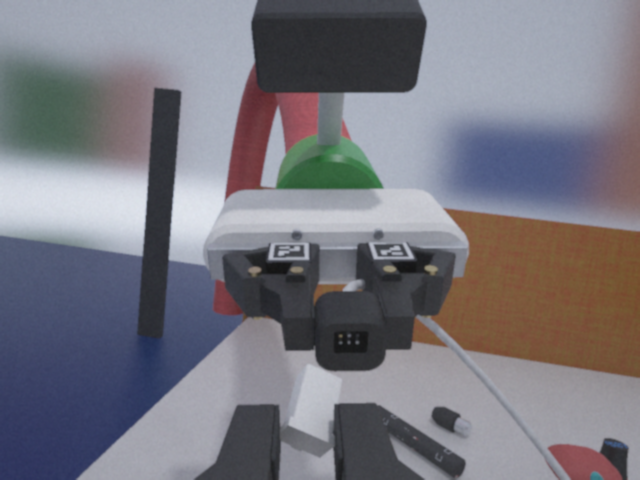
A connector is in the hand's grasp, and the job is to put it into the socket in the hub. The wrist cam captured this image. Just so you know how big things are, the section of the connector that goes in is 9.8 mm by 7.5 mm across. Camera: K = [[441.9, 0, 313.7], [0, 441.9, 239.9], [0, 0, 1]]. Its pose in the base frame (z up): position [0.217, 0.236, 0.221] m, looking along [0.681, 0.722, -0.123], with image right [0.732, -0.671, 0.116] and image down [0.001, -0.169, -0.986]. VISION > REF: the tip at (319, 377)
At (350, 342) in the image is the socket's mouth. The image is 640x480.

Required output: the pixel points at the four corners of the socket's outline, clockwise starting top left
(333, 331), (368, 330), (367, 352), (333, 353)

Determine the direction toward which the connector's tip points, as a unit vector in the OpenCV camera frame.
[0.21, -0.62, 0.76]

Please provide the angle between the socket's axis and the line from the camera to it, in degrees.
37°

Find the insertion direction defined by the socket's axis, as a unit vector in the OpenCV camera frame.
[-0.02, -0.40, 0.92]

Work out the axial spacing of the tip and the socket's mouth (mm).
21.0 mm

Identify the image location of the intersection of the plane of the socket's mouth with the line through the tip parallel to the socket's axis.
(317, 328)

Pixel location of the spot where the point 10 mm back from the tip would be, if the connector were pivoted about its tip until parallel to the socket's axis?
(320, 408)

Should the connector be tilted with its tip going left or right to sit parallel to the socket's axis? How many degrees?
left, 14°

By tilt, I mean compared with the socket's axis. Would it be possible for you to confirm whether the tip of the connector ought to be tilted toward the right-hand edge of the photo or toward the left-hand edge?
It ought to be tilted toward the left-hand edge.

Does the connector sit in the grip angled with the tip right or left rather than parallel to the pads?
right

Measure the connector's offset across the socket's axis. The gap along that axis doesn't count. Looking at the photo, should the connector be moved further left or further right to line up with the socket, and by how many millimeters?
Further right, 9.4 mm

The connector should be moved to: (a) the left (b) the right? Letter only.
b

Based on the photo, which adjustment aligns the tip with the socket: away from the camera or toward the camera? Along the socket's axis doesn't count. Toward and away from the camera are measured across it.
away

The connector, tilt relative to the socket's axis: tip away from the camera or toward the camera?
toward

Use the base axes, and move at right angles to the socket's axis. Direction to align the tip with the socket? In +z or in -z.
-z

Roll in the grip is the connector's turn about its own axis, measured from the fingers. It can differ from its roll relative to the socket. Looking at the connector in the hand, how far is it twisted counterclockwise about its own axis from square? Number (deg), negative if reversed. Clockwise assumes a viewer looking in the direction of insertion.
-24

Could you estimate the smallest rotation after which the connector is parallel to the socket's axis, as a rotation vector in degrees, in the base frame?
[-15, 8, 11]

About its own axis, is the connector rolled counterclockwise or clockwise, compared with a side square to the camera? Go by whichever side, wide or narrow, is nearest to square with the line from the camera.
clockwise

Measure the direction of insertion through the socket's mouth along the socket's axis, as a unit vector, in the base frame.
[0.61, 0.74, 0.28]

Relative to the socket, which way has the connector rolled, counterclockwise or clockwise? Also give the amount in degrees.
clockwise, 26°

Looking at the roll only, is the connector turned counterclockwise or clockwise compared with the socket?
clockwise
